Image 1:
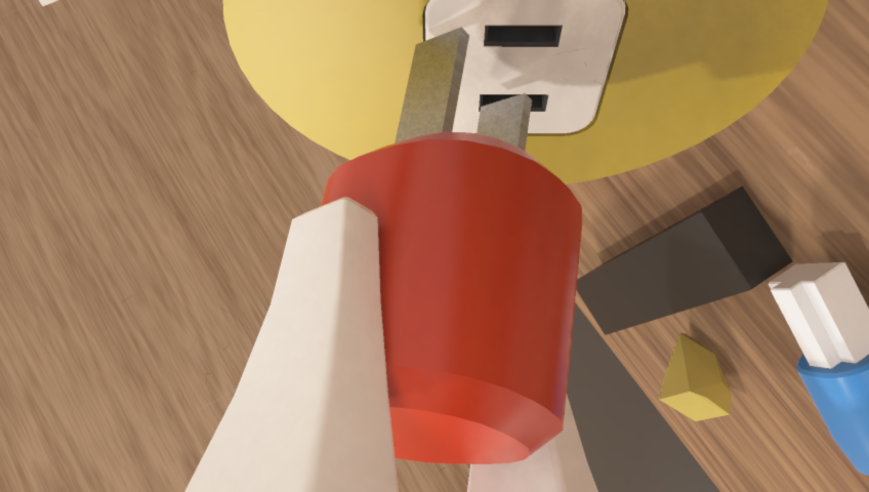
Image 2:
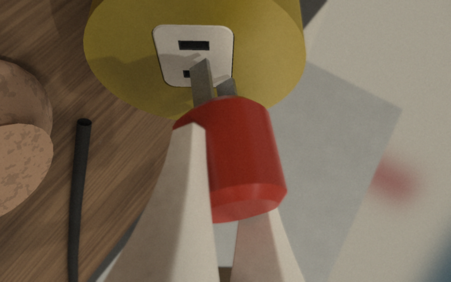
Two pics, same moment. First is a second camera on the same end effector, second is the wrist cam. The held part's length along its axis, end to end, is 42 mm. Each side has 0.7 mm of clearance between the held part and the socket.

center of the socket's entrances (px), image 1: x=517, y=71
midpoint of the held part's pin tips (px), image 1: x=476, y=70
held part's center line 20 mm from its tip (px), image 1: x=449, y=224
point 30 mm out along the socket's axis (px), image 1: x=527, y=308
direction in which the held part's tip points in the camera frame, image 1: [0.16, -0.89, 0.43]
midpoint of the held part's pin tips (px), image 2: x=212, y=73
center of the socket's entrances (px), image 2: x=195, y=60
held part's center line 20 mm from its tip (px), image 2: x=221, y=131
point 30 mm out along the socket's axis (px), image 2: x=189, y=154
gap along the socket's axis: 2 mm
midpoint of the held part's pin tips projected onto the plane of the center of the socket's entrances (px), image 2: x=212, y=67
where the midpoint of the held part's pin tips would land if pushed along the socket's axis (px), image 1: x=475, y=55
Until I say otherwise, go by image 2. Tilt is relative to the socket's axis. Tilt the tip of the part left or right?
Right
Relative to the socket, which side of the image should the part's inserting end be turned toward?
Right
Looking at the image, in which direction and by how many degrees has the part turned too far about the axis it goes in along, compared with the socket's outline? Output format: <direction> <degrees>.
counterclockwise 37
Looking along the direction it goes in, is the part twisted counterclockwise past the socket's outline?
Yes.
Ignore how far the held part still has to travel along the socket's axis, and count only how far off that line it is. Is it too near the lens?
No
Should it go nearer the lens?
Yes
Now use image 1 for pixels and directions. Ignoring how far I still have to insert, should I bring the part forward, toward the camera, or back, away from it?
I should bring it back.
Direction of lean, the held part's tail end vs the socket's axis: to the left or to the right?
left
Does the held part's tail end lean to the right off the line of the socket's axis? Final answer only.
no
